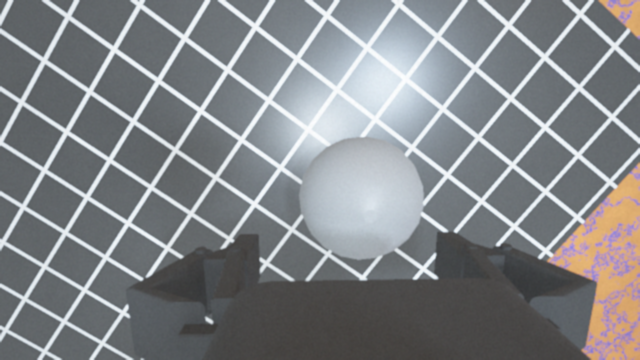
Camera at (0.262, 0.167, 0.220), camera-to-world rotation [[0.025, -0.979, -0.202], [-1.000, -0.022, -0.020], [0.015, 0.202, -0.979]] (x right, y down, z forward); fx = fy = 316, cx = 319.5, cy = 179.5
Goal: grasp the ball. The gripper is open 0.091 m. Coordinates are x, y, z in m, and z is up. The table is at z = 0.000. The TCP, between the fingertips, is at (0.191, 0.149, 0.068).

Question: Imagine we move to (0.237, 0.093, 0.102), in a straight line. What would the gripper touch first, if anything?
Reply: Nothing

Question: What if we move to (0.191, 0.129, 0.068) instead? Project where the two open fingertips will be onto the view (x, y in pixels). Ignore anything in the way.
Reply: (298, 256) and (473, 253)

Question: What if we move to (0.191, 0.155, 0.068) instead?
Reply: (246, 255) and (422, 253)

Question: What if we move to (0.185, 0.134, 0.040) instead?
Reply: (291, 245) and (441, 243)

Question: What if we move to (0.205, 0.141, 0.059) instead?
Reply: (276, 224) and (445, 222)

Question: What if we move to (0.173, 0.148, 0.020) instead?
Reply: (272, 250) and (407, 249)

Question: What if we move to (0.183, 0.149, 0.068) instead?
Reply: (259, 270) and (433, 268)

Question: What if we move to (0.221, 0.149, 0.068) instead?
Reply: (258, 199) and (441, 197)
